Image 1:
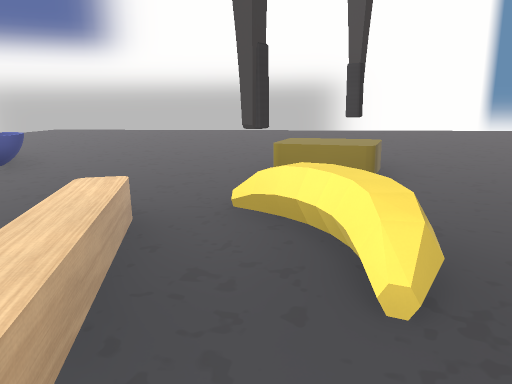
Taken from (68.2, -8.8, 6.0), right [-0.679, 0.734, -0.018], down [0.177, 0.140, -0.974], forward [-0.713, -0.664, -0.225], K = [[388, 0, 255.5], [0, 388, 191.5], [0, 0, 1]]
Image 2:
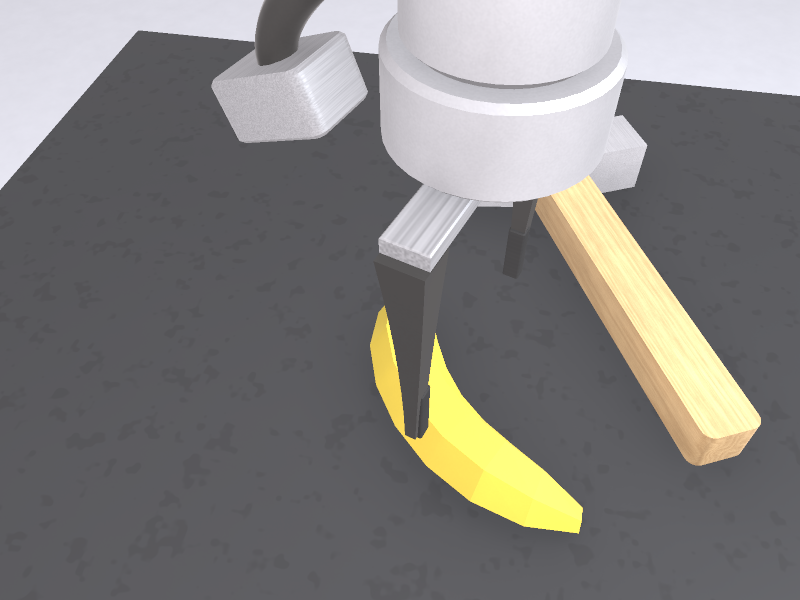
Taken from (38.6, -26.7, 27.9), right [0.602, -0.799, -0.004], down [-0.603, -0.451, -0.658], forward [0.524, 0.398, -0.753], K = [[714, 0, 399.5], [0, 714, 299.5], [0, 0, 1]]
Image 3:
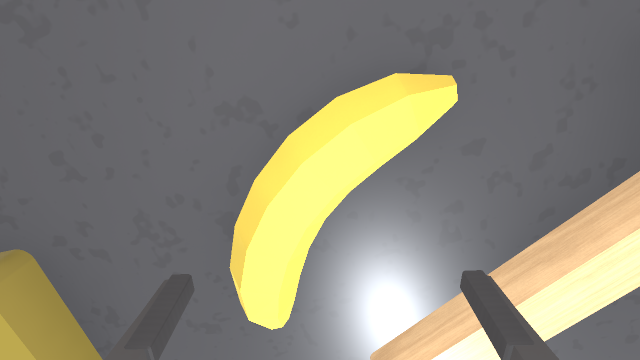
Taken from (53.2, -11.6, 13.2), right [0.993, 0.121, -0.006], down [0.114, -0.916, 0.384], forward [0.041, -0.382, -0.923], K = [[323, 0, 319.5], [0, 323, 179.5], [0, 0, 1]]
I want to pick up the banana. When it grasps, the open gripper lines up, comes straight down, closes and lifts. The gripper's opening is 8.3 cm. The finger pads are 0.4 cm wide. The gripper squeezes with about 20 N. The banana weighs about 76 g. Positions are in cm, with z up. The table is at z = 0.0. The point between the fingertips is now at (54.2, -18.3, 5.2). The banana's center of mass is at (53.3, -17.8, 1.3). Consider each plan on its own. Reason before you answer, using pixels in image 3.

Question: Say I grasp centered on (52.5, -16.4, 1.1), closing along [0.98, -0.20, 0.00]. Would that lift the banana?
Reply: Open fingertips: (187, 139) and (386, 201)
Their height above the table: 1.1 cm
Way in: clear.
The fingers overlap it by 1.7 cm from their tips.
Width at the pads: 3.5 cm
Once gripped, the pads press on it about 5° from head-on.
Weight: about 76 g
Center of mass: (305, 207), 1.3 cm horizontally from the middle of where it's gripped
The pads can hold that.
Answer: Yes

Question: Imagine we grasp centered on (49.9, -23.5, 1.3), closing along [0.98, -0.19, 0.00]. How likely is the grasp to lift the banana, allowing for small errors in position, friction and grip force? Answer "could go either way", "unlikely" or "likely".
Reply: Open fingertips: (134, 283) and (305, 325)
Their height above the table: 1.3 cm
Way in: clear.
The fingers overlap it by 0.7 cm from their tips.
They meet a corner or a slope.
That's too steep for friction to hold.
Answer: unlikely

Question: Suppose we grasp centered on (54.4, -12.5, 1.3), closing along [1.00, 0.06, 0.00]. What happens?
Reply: Open fingertips: (234, 70) and (467, 84)
Their height above the table: 1.3 cm
Way in: clear.
The fingers overlap it by 0.6 cm from their tips.
They meet a corner or a slope.
That's too steep for friction to hold.
Answer: It slips out of the fingers as they lift.
